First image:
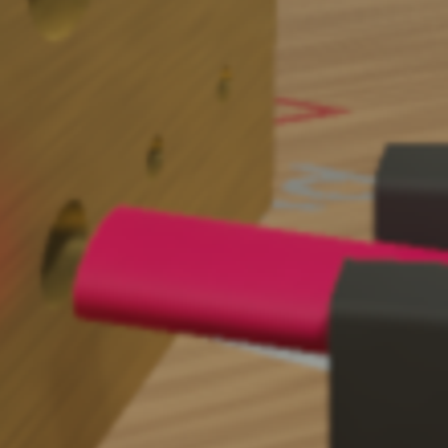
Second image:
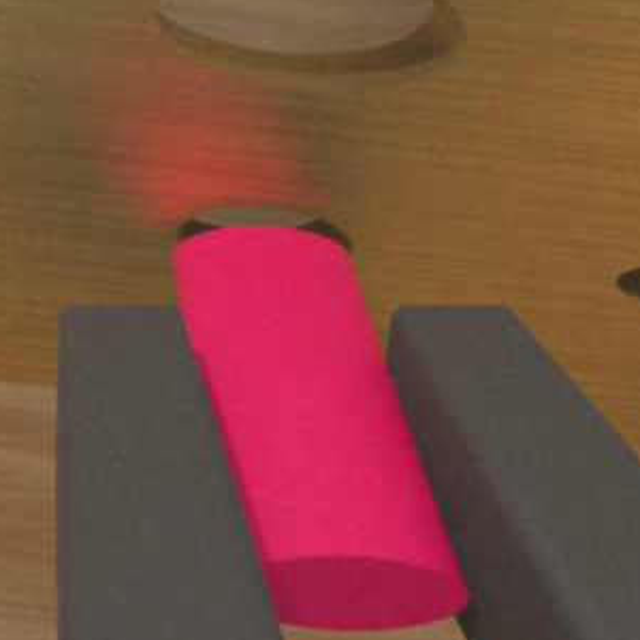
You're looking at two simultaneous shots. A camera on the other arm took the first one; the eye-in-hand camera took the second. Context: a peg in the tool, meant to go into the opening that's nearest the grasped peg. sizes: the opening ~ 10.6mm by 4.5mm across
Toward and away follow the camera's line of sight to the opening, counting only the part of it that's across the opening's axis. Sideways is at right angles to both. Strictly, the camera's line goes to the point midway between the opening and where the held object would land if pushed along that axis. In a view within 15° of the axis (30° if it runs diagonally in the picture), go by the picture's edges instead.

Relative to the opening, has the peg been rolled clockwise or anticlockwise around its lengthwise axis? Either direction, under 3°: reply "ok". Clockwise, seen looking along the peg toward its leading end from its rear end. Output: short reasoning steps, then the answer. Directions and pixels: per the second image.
Across its leading end, its midline runs from (175, 255) to (347, 260)
Matched to the opening, that would run from (176, 246) to (345, 268)
So it's rolled about 7° anticlockwise
=> Anticlockwise
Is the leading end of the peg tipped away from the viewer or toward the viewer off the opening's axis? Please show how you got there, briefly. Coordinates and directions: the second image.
If it were straight, the peg would be seen about 29° from end-on
It's seen about 32° from end-on
Its rear end leans 32 - 29 = 3° away from the viewer, so its leading end points toward the viewer
=> Toward
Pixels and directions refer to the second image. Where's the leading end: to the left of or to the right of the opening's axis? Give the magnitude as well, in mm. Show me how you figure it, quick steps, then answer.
Leading end at (260, 257), opening at (265, 242)
Gap along the axis ≈ 1.8 mm
Pushed straight in, it lands at (254, 244)
Its miss has a component of 10.8 px to the left
Scale that way ≈ 16.95 px/mm
Offset = 10.8 / 16.95 = 0.6 mm
=> 0.6 mm left
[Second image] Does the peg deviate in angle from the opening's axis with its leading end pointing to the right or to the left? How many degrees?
5° right
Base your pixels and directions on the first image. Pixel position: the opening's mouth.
(64, 253)
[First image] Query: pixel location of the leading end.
(101, 261)
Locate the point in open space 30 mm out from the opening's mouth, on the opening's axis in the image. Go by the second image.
(412, 557)
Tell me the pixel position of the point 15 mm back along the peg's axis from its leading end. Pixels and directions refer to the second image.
(300, 413)
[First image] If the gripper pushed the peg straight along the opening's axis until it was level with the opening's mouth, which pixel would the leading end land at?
(61, 260)
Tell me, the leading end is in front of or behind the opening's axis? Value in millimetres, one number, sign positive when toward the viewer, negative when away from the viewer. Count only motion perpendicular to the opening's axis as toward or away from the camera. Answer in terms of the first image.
+0.6
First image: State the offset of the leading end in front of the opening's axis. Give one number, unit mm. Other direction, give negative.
+0.6
